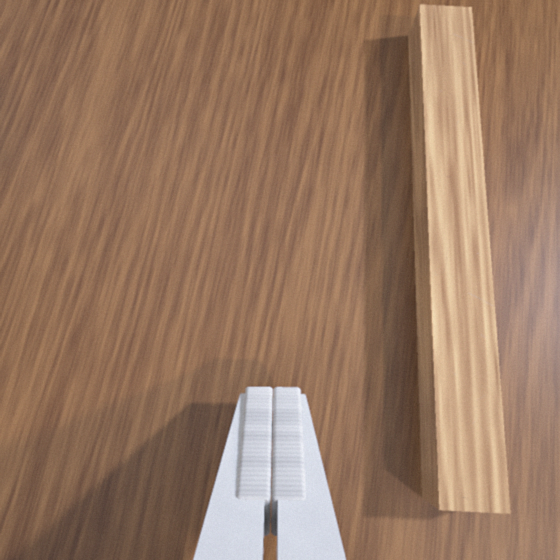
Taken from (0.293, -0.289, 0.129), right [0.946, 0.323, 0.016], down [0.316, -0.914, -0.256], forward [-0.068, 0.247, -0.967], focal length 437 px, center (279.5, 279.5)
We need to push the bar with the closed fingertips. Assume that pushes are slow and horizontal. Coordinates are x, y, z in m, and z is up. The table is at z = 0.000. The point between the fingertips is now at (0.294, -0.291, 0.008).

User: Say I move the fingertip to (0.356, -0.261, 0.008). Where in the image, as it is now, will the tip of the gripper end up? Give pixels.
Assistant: (524, 373)

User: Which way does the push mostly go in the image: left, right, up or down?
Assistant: right

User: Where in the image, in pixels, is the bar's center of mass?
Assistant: (449, 227)

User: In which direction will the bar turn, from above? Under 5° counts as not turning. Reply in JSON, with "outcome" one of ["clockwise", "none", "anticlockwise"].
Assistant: {"outcome": "anticlockwise"}

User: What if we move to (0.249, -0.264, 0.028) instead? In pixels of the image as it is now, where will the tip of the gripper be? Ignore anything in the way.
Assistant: (137, 236)
